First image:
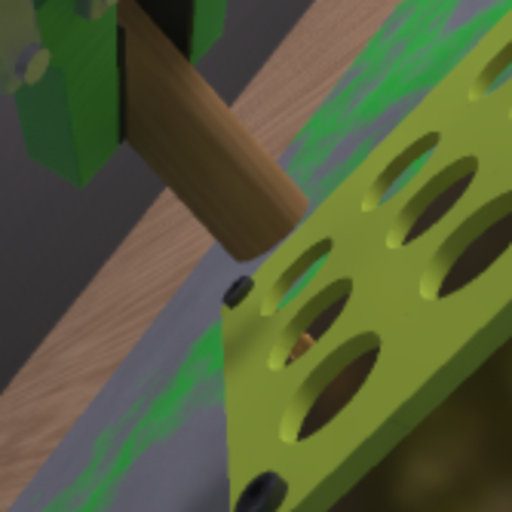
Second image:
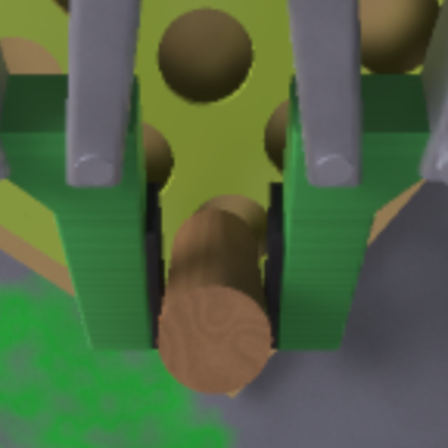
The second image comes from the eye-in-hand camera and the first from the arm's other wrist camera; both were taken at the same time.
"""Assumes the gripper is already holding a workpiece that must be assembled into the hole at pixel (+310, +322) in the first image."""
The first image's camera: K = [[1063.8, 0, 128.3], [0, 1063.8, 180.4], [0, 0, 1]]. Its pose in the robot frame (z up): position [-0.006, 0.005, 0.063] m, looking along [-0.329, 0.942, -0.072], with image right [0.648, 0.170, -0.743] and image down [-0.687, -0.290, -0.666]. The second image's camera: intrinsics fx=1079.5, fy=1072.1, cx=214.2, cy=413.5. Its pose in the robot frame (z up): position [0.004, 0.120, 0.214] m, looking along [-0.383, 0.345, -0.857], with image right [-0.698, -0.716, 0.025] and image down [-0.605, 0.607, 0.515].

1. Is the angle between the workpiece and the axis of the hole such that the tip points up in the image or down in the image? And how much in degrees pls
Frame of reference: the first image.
Down, 6°
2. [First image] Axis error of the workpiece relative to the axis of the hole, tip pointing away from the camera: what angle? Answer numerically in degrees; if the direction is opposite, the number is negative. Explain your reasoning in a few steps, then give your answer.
If it were straight, the workpiece would be seen about 79° from end-on
It's seen about 71° from end-on
Its back end leans 79 - 71 = 8° closer to the camera, so its tip points farther from the camera
=> 8
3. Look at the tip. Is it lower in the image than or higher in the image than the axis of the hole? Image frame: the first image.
Higher
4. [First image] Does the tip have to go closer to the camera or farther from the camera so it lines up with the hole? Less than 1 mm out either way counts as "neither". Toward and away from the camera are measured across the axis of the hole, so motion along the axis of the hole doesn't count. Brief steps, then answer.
The first image: tip at (270, 228), hole at (310, 322)
The second image: tip at (214, 250), hole at (310, 138)
Let g be the gap along the axis, d the offset away from the first image's camera, and s the offset downward in the first image
s ≈ -6.6 mm
In the first image it looks 14.7 mm out along the axis: 0.96 g + 0.28 d + 0.01 s = 14.7
In the second image it looks -23.0 mm across the axis (right is positive): -0.76 d + 0.65 s = -23.0
Solving: g = 8.2 mm, d = 24.6 mm
=> Closer
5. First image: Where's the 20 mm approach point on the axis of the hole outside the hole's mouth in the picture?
(205, 228)
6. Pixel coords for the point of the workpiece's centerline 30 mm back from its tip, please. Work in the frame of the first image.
(149, 93)
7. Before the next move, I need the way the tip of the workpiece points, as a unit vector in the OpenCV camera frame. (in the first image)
[0.66, 0.72, 0.21]
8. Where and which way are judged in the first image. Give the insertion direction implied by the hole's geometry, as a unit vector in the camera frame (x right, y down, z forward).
[0.74, 0.67, 0.07]
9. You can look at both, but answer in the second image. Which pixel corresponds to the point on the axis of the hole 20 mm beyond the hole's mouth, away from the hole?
(322, 173)
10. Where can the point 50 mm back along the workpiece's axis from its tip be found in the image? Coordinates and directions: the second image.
(214, 330)
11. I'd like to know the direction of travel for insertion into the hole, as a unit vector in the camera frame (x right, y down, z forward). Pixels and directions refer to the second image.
[-0.02, -0.51, 0.86]
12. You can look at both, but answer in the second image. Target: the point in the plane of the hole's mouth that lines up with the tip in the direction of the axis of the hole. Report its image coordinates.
(213, 234)
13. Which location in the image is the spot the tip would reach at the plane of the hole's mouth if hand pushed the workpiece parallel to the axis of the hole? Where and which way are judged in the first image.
(307, 261)
